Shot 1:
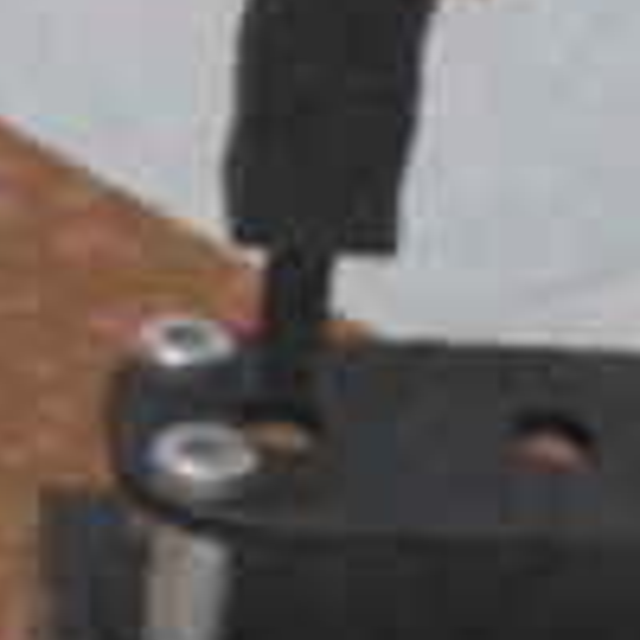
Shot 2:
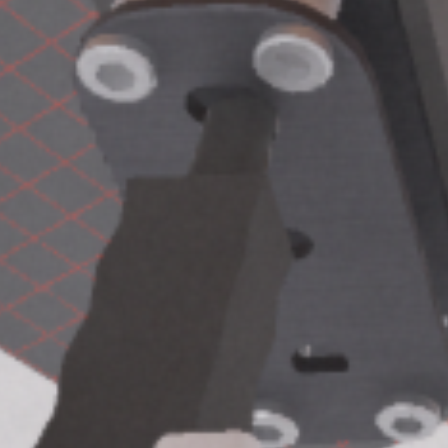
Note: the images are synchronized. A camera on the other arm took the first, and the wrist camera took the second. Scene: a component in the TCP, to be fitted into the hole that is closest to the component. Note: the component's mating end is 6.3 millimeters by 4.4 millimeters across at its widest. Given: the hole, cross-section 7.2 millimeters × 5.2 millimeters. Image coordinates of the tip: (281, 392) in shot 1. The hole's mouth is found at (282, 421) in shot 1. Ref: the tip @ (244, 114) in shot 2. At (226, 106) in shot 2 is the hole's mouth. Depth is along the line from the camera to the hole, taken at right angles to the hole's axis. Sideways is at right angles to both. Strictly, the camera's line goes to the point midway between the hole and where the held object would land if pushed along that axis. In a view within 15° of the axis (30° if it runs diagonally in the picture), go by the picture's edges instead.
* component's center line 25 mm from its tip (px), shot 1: (332, 31)
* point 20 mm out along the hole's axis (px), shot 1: (318, 137)
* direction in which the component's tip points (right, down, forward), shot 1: [-0.11, 0.84, 0.54]
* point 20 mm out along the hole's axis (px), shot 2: (171, 274)
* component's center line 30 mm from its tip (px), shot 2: (163, 388)
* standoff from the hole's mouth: 1.2 mm
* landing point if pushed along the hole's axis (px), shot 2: (246, 105)
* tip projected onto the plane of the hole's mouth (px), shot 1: (279, 407)
